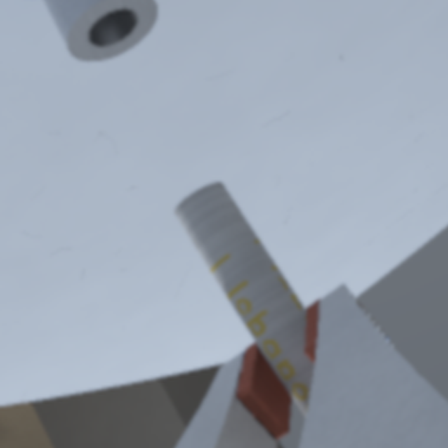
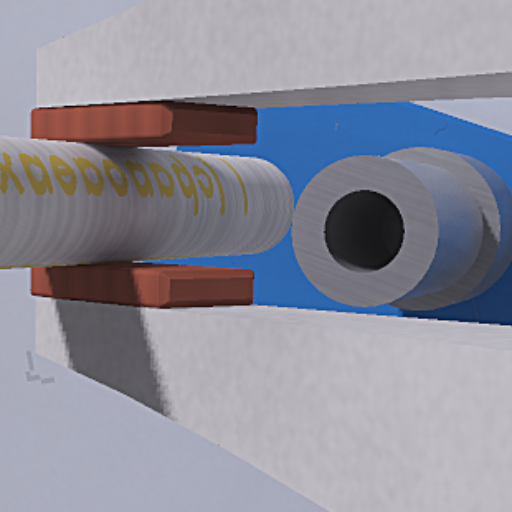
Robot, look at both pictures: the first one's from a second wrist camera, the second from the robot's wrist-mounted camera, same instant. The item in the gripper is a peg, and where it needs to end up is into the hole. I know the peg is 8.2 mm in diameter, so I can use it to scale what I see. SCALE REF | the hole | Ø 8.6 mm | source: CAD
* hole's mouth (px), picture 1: (113, 28)
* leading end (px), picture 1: (198, 198)
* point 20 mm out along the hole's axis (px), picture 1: (170, 128)
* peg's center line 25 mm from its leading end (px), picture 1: (295, 347)
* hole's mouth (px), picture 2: (363, 231)
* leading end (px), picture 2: (249, 206)
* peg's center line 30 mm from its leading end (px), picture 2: (71, 203)
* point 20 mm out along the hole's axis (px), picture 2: (310, 233)
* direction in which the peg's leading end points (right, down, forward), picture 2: [0.41, -0.11, 0.91]
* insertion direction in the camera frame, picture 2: [0.33, -0.11, 0.94]
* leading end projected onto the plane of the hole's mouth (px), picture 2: (340, 208)
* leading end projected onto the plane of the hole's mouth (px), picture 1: (109, 42)
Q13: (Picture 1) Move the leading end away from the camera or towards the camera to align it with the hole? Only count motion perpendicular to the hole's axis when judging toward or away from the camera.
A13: towards
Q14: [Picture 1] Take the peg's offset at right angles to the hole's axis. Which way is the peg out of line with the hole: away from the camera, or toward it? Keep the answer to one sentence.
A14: It is out of line away from the camera.
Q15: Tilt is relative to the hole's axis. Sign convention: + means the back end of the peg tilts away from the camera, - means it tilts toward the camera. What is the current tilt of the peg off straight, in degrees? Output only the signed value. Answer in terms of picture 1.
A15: +5
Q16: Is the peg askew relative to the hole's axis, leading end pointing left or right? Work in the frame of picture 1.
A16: left
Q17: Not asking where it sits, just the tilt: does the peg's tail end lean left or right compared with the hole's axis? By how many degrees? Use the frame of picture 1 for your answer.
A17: right, 2°
